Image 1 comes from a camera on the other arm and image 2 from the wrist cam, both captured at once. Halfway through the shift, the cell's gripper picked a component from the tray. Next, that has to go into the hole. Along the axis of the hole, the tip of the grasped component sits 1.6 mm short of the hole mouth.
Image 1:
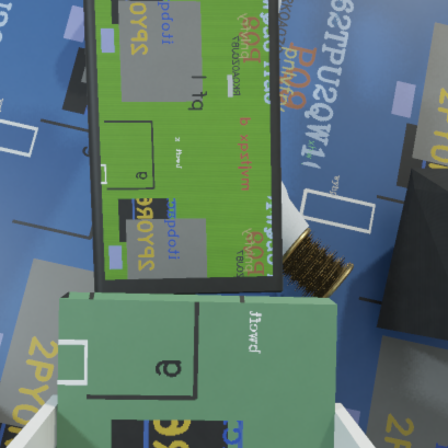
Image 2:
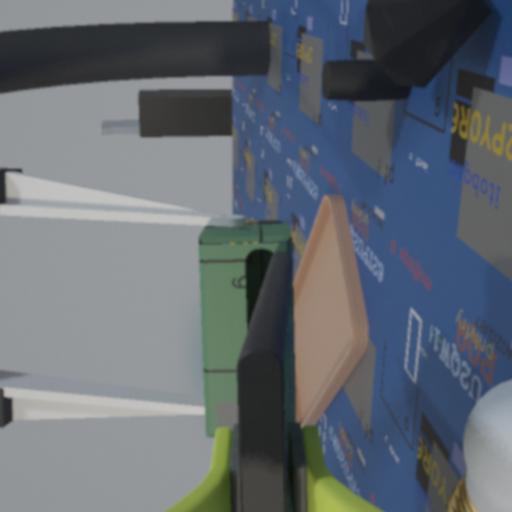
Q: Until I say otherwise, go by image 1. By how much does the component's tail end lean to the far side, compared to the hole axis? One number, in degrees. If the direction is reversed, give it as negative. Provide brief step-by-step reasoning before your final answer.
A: Tip at (189, 294)
50 mm back along its center line: (185, 128)
If it were straight, that would be at (192, 131)
The difference has a component of 3.4 px to the near side
At about 1.16 px/mm, that's 3.4 / 1.16 = 2.9 mm
Its tail end leans asin(2.9 / 50) = 3° that way, so its tip points to the far side
Answer: -3
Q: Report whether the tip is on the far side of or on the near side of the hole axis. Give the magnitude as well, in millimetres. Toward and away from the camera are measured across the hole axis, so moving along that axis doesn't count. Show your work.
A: Image 1: tip at (189, 294), hole at (193, 298)
Image 2: tip at (284, 334), hole at (262, 336)
Let g be the gap along the axis, d the offset away from image 1's camera, and s the offset to the right in image 1
s ≈ -1.0 mm
In image 1 it looks 1.2 mm out along the axis: 1.0 g - 0.05 d = 1.2
In image 2 it looks 7.2 mm across the axis (right is positive): 1.0 d - 0.02 s = 7.2
Solving: g = 1.6 mm, d = 7.2 mm
Answer: far side, 7.2 mm
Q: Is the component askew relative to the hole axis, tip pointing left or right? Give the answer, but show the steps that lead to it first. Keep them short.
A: Tip at (189, 294)
50 mm back along its center line: (185, 128)
If it were straight, that would be at (192, 131)
The difference has a component of 7.5 px left
At about 3.29 px/mm, that's 7.5 / 3.29 = 2.3 mm
Its tail end leans asin(2.3 / 50) = 3° that way, so its tip points right
Answer: right
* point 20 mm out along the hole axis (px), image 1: (194, 230)
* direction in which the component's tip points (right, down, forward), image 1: [0.02, 1.00, 0.07]
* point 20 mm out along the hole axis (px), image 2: (263, 354)
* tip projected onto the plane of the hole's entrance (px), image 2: (283, 333)
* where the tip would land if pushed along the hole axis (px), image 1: (189, 299)
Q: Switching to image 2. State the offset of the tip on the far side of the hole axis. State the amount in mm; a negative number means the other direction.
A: -0.5
